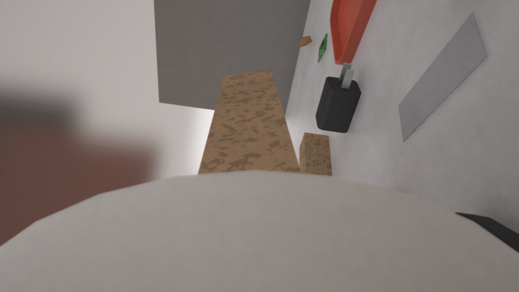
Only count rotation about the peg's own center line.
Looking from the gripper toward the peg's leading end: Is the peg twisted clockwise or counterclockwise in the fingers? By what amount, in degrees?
Counterclockwise, 7 degrees

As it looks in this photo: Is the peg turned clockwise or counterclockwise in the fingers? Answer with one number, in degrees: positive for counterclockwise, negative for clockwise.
7

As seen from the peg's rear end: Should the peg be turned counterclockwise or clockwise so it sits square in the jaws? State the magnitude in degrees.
Clockwise, 7 degrees
